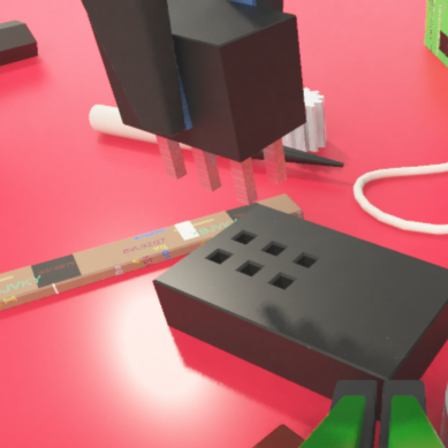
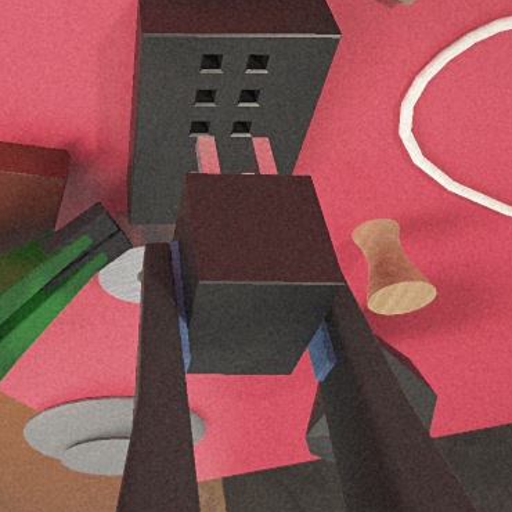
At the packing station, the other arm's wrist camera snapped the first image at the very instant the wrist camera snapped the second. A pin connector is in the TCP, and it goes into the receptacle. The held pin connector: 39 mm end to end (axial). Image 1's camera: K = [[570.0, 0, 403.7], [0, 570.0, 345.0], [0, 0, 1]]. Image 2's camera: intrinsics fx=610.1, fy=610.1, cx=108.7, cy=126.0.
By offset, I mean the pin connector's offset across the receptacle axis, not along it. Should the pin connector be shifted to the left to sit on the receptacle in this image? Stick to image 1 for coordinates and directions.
No
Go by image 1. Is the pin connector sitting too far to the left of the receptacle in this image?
Yes
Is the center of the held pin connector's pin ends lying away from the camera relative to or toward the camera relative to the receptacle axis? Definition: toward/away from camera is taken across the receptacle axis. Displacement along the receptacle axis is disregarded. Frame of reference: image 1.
toward
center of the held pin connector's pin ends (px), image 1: [227, 177]
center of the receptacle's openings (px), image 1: [262, 258]
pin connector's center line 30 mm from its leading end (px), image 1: [202, 58]
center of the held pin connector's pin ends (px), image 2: [222, 177]
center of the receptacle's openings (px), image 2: [228, 98]
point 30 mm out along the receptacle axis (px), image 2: [248, 183]
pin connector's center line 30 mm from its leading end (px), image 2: [242, 291]
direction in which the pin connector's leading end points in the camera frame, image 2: [-0.01, -0.71, 0.71]
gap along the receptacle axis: 29.6 mm
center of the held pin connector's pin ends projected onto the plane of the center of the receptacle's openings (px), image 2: [206, 93]
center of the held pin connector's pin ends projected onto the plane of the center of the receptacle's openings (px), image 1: [245, 267]
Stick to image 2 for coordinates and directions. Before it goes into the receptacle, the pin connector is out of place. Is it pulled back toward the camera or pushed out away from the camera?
Pulled back
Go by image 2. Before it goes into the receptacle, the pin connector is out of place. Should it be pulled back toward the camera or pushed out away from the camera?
Pushed out
